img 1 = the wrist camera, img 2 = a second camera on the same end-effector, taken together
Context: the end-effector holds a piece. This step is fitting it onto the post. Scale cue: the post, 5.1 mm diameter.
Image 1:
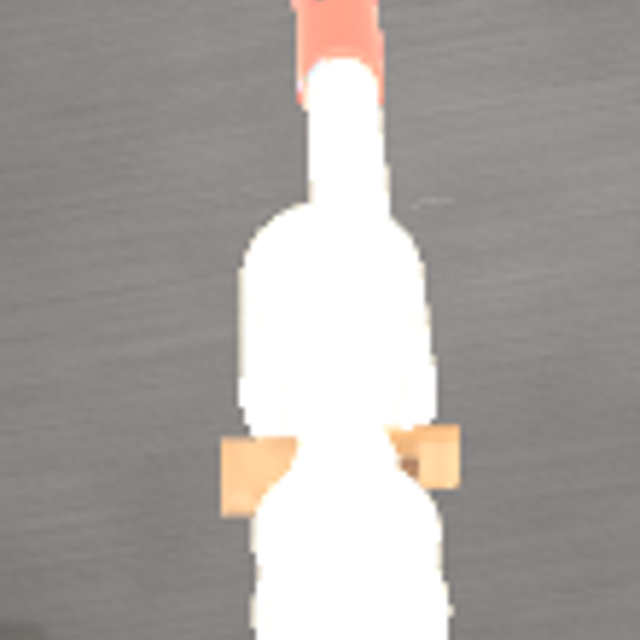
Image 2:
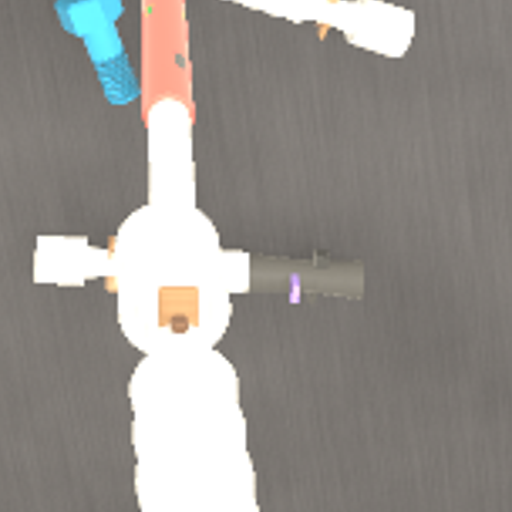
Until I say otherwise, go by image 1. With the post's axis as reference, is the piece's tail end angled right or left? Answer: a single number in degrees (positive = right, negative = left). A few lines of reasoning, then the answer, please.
Leading end at [331, 276]
20 mm back along its center line: [343, 483]
If it were straight, that would be at [342, 469]
The difference has a component of 0.3 px right
At about 18.53 px/mm, that's 0.3 / 18.53 = 0.0 mm
Its tail end leans asin(0.0 / 20) = 0° that way
So: 0

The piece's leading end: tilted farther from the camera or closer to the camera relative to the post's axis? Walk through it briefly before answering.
Leading end at [331, 276]
20 mm back along its center line: [343, 483]
If it were straight, that would be at [342, 469]
The difference has a component of 13.9 px farther from the camera
At about 15.89 px/mm, that's 13.9 / 15.89 = 0.9 mm
Its tail end leans asin(0.9 / 20) = 3° that way, so its leading end points closer to the camera
So: closer
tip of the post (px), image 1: [351, 229]
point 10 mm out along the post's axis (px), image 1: [357, 312]
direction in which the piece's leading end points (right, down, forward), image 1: [0.03, -0.35, 0.94]
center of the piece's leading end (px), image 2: [166, 245]
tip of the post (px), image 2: [172, 199]
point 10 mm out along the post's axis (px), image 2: [175, 248]
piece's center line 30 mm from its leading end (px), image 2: [188, 431]
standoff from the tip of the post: 7.1 mm
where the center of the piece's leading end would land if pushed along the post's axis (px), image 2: [165, 211]
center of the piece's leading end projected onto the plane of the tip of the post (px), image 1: [328, 218]

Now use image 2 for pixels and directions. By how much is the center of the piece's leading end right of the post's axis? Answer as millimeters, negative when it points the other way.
-0.9

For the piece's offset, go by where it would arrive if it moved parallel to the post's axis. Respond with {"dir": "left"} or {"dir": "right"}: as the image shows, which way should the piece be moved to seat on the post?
{"dir": "right"}
